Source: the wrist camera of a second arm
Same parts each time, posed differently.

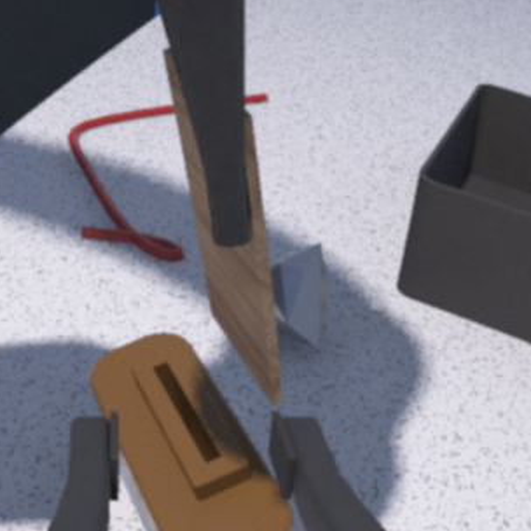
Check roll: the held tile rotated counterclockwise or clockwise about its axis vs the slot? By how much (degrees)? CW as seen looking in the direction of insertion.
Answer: 0°
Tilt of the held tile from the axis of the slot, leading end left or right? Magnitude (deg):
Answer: Left, 2°
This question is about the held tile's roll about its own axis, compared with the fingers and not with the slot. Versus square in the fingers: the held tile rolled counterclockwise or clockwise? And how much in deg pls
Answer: Counterclockwise, 25°
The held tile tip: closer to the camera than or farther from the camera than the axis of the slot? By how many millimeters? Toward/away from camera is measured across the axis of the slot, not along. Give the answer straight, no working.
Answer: Farther, 2.8 mm
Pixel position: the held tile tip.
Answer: x=245, y=356
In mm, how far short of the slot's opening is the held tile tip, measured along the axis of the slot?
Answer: 12.1 mm

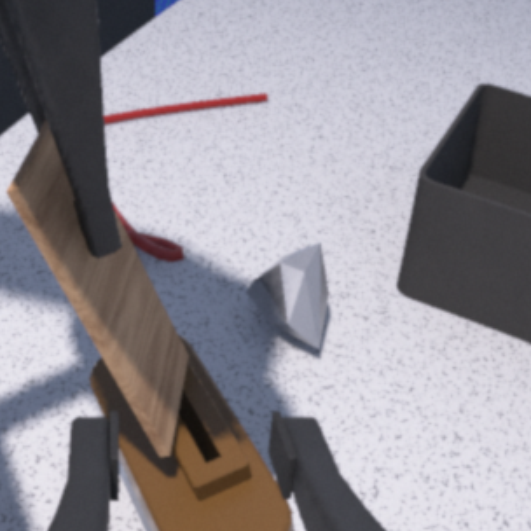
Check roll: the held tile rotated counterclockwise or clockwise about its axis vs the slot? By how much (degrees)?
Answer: Clockwise, 28°
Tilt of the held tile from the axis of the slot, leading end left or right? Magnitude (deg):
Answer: Right, 9°
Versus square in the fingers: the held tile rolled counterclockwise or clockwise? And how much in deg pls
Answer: Clockwise, 27°
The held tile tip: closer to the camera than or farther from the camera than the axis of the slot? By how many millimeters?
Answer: Closer, 0.4 mm
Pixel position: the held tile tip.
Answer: x=175, y=403
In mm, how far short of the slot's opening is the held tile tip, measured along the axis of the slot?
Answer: 3.9 mm

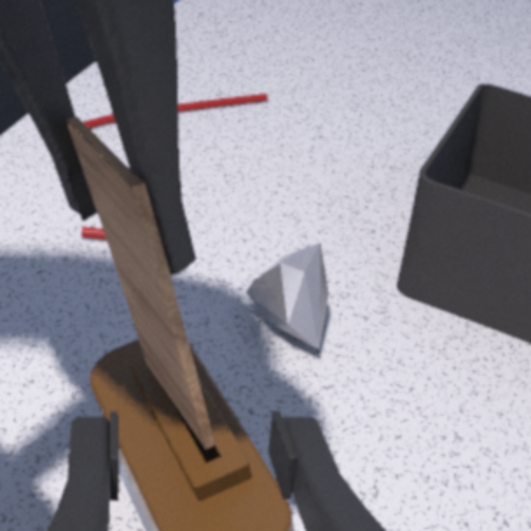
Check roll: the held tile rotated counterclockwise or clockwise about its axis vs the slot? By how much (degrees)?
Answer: Counterclockwise, 4°
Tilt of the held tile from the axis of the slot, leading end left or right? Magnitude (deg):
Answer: 0°
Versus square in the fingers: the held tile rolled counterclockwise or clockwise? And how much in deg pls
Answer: Clockwise, 13°
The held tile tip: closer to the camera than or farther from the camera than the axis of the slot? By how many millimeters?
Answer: Farther, 3.1 mm
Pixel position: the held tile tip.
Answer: x=179, y=402
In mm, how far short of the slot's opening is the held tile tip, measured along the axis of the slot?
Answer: 0.3 mm

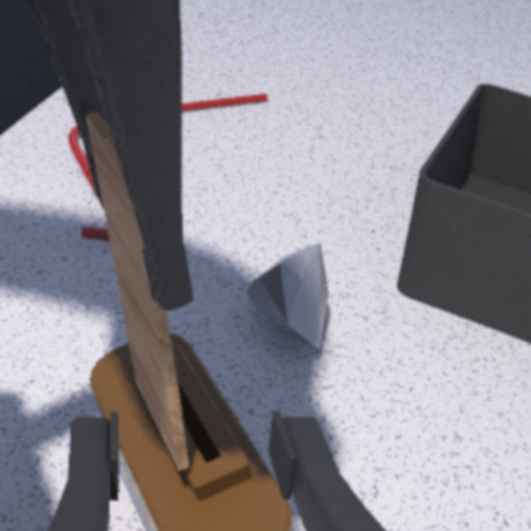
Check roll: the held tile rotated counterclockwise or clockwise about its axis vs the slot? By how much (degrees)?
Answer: Clockwise, 2°
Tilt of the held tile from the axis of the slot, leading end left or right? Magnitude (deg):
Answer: Left, 6°
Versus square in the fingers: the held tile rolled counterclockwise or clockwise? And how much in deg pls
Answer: 0°
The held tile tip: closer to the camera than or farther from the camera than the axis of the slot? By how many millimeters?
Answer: Closer, 3.7 mm
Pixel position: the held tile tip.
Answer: x=161, y=422
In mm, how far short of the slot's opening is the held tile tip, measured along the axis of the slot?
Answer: 1.9 mm

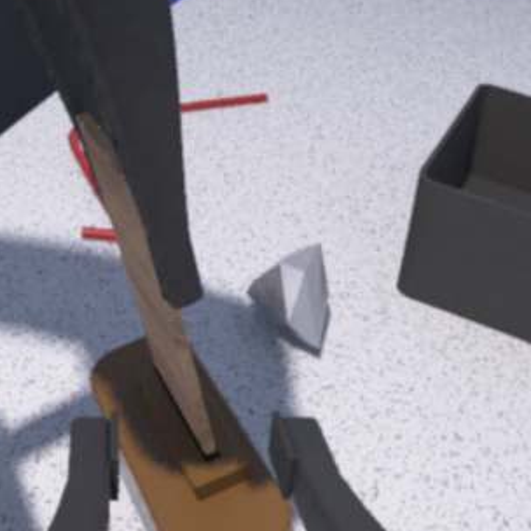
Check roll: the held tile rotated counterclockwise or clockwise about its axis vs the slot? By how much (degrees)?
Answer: 0°
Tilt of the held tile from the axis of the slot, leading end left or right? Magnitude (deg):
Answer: 0°
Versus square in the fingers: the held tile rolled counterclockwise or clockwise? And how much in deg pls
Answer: 0°
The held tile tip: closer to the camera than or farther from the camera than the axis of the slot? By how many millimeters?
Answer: 0.0 mm
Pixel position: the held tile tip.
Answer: x=183, y=404
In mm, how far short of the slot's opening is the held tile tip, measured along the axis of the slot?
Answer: 2.1 mm

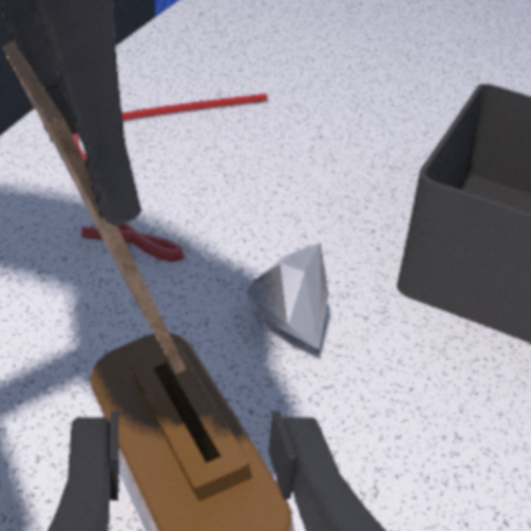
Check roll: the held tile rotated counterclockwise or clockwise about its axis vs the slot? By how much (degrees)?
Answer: Clockwise, 1°
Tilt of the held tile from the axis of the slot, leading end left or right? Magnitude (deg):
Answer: Right, 7°
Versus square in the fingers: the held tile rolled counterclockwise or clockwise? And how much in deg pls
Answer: Clockwise, 1°
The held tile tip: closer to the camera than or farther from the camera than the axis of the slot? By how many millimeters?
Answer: Farther, 13.7 mm
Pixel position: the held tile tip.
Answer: x=154, y=323
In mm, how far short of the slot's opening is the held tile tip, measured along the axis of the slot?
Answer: 22.4 mm

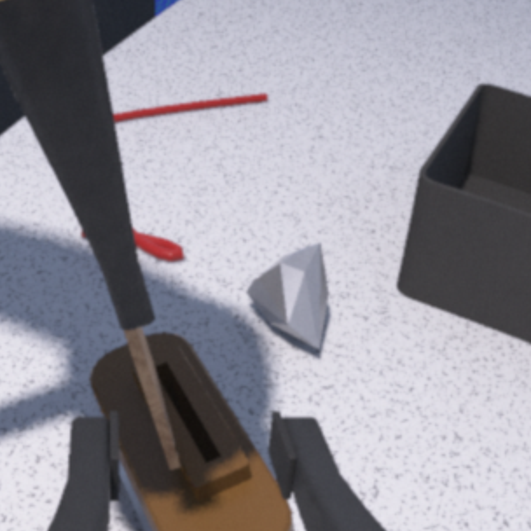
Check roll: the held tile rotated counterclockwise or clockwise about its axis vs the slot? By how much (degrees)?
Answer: Clockwise, 10°
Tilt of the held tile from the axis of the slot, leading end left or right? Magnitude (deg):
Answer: 0°
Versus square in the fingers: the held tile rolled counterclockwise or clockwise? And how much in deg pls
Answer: 0°
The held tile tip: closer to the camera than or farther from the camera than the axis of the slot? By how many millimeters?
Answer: Closer, 0.5 mm
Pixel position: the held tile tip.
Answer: x=162, y=415
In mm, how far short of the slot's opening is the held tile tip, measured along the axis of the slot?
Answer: 0.8 mm

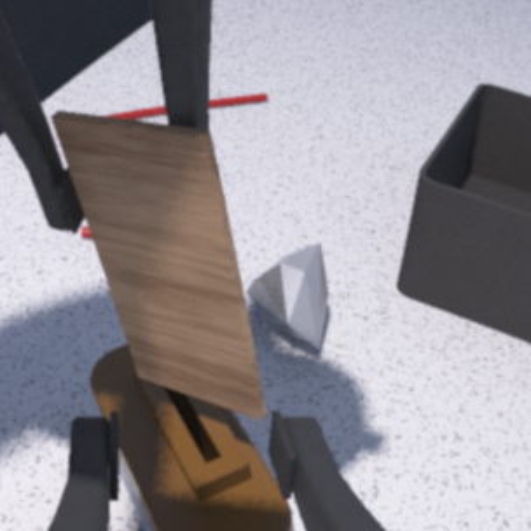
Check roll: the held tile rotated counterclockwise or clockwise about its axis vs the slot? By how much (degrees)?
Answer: Counterclockwise, 35°
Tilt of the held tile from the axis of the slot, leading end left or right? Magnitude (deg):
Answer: 0°
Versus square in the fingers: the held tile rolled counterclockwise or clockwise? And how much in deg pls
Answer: Clockwise, 18°
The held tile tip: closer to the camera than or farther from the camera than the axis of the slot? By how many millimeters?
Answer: Closer, 5.0 mm
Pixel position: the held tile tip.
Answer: x=200, y=394
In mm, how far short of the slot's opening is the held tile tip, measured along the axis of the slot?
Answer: 9.6 mm
